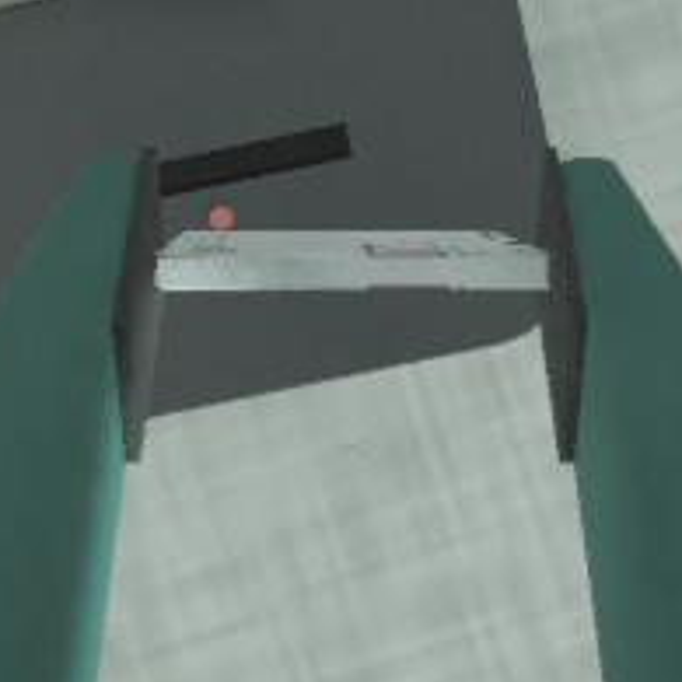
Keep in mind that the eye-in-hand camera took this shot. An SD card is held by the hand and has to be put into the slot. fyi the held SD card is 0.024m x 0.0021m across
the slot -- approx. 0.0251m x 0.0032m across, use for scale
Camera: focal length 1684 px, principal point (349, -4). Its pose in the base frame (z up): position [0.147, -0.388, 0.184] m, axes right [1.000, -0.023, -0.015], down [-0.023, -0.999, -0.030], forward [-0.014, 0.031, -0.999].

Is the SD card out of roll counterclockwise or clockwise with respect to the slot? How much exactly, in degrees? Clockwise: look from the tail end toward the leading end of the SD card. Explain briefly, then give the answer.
Across its leading end, its midline runs from (186, 244) to (488, 243)
Matched to the slot, that would run from (189, 276) to (485, 211)
So it's rolled about 12° clockwise
So: Clockwise, 12°
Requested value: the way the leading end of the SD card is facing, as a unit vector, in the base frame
[-0.05, -0.06, -1.00]
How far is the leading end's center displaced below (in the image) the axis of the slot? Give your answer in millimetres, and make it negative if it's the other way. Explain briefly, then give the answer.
Leading end at (337, 243), slot at (211, 169)
Gap along the axis ≈ 16.1 mm
Pushed straight in, it lands at (341, 222)
Its miss has a component of 53.4 px down in the image
Scale that way ≈ 11.28 px/mm
Offset = 53.4 / 11.28 = 4.7 mm
So: 4.7
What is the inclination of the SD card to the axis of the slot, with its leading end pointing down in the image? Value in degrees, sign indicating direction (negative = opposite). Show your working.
Leading end at (337, 243)
30 mm back along its center line: (351, 269)
If it were straight, that would be at (327, 300)
The difference has a component of 31.1 px up in the image
At about 16.33 px/mm, that's 31.1 / 16.33 = 1.9 mm
Its tail end leans asin(1.9 / 30) = 4° that way, so its leading end points down in the image
So: 4
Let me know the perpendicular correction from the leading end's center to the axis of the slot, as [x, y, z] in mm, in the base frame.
[-11.5, 5.0, 0.0]
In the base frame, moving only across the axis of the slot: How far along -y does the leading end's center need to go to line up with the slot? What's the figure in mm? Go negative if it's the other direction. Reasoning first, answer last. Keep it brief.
Move right ≈ -11.6 mm, along [1.00, -0.02, 0.00]
Move down in the image ≈ -4.7 mm, along [-0.02, -1.00, 0.00]
y: -11.6 × -0.02 + -4.7 × -1.0 = 4.9 mm
So: -4.9
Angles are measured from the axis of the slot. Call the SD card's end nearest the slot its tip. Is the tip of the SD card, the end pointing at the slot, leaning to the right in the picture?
No
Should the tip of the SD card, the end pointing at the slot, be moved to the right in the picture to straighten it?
Yes
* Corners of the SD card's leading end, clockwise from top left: (186, 230), (488, 229), (488, 256), (186, 257)
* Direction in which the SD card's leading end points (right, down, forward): [-0.03, 0.09, 0.99]
